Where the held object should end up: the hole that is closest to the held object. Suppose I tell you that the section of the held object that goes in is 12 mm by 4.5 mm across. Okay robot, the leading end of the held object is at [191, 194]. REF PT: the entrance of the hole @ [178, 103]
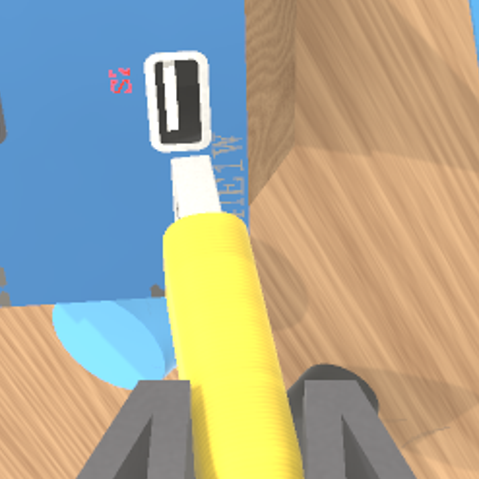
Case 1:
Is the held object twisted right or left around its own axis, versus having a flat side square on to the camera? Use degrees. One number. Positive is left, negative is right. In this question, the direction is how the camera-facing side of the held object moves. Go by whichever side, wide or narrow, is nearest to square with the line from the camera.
-6
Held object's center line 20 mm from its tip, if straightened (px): [200, 317]

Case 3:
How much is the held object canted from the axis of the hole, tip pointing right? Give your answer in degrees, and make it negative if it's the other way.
-5
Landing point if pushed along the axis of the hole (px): [187, 133]
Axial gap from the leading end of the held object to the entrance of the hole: 11.5 mm
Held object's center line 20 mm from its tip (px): [216, 315]
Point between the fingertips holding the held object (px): [248, 437]
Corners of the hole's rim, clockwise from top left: [153, 61], [198, 58], [202, 142], [160, 144]

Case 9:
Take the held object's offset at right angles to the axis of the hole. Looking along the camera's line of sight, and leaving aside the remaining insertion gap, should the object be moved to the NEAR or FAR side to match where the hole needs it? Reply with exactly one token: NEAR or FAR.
NEAR
